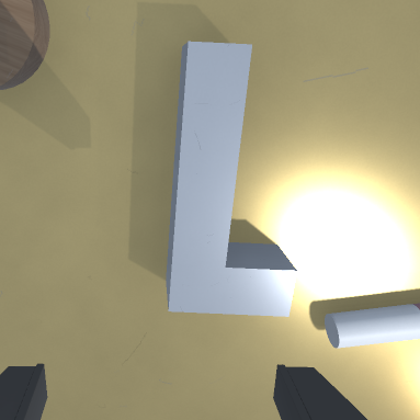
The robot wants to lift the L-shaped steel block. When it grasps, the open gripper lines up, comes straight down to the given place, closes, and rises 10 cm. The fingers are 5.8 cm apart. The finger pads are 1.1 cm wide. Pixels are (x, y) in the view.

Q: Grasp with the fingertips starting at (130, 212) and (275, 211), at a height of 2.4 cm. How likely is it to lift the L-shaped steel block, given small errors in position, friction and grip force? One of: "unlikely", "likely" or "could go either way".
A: could go either way
